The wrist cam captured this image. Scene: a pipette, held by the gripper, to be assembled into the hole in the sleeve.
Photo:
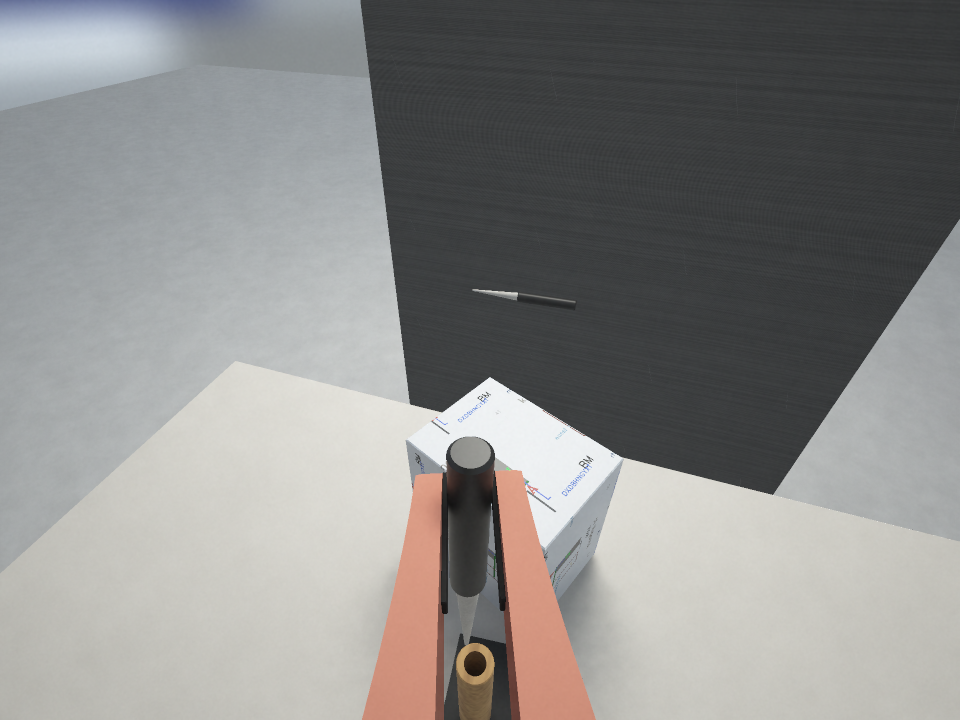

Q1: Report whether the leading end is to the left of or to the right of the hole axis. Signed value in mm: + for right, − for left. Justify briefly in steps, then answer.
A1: Leading end at (466, 643), hole at (475, 663)
Gap along the axis ≈ 19.1 mm
Pushed straight in, it lands at (467, 661)
Its miss has a component of 8.0 px left
Scale that way ≈ 2.53 px/mm
Offset = 8.0 / 2.53 = 3.2 mm
Final answer: -3.2

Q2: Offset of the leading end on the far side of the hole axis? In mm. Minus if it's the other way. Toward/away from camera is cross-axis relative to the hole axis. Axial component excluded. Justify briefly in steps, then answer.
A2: Leading end at (466, 643), hole at (475, 663)
Gap along the axis ≈ 19.1 mm
Pushed straight in, it lands at (467, 661)
Its miss has a component of 2.1 px to the far side
Scale that way ≈ 2.83 px/mm
Offset = 2.1 / 2.83 = 0.7 mm
Final answer: +0.7

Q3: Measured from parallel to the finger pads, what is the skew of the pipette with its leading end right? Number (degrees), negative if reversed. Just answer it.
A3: -2

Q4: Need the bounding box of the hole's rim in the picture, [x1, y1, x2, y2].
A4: [463, 651, 486, 676]

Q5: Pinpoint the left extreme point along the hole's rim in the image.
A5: (463, 663)

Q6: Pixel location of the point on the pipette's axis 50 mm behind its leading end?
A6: (467, 579)

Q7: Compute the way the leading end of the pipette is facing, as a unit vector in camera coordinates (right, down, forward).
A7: [-0.03, 0.76, 0.64]

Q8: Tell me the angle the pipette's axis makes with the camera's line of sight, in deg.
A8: 20 degrees

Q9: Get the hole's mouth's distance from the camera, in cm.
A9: 22.7 cm

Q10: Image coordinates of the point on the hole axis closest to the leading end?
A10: (475, 644)

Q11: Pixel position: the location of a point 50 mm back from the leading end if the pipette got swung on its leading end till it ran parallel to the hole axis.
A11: (464, 579)
